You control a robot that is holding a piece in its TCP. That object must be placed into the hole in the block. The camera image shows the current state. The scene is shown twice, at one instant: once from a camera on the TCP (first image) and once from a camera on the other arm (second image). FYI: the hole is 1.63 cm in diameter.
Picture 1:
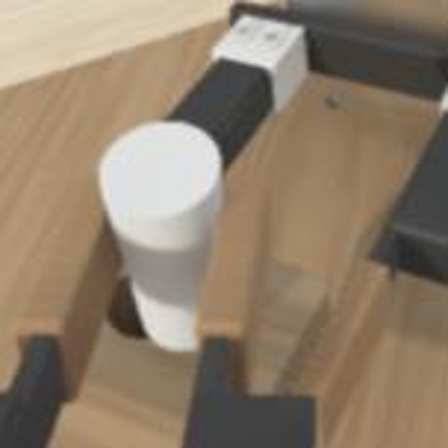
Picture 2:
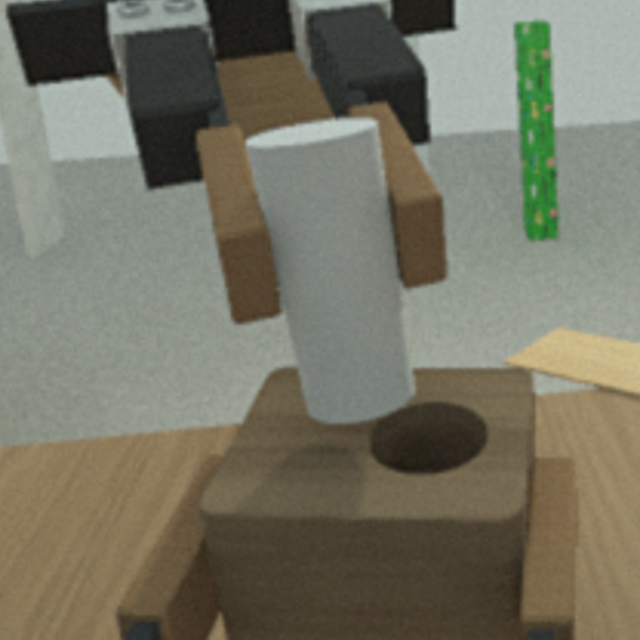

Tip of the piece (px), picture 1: (188, 308)
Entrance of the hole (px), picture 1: (152, 299)
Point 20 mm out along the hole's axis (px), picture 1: (135, 214)
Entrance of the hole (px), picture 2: (428, 436)
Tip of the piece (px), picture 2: (361, 398)
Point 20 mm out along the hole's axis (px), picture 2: (418, 306)
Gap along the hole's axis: 4.6 mm
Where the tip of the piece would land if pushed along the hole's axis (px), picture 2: (364, 425)
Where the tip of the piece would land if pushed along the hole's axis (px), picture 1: (191, 326)

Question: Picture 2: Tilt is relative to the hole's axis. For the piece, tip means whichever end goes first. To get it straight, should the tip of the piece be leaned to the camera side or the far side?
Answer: Lean it 10° to the far side.

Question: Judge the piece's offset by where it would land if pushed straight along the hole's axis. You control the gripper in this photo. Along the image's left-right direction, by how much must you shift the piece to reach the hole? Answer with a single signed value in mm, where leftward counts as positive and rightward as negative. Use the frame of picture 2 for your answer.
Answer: -8.5 mm

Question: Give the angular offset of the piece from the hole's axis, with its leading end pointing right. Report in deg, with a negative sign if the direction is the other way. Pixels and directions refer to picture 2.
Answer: 4

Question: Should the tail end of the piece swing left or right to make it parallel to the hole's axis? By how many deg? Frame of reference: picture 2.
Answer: Right, 4°

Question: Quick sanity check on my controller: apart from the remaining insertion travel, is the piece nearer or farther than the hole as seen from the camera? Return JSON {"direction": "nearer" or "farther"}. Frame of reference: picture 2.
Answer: {"direction": "farther"}

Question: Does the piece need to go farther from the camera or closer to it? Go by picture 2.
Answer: Closer to the camera, by 4.3 mm.

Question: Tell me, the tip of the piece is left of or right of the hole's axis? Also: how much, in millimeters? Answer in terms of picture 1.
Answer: Right, 5.4 mm
